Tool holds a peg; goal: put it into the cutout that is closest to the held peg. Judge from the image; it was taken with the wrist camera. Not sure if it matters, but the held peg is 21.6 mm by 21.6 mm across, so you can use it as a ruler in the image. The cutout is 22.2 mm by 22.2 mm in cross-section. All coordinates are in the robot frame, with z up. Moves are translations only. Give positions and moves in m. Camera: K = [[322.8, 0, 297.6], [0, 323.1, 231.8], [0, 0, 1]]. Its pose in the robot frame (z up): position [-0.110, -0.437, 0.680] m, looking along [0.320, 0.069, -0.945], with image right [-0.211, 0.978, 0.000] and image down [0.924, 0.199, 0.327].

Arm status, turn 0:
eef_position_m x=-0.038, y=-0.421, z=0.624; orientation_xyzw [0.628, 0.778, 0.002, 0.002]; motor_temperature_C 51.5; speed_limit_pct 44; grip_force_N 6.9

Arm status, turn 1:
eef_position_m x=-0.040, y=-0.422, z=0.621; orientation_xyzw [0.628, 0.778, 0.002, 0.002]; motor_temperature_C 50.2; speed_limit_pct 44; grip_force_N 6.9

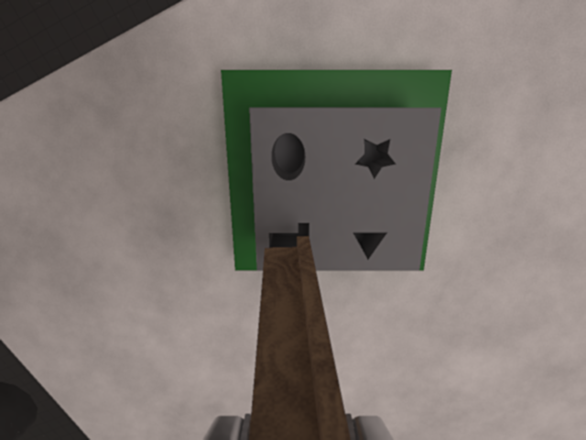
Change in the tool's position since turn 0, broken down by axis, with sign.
x=-0.002, y=-0.001, z=-0.003
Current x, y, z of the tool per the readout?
x=-0.040, y=-0.422, z=0.621
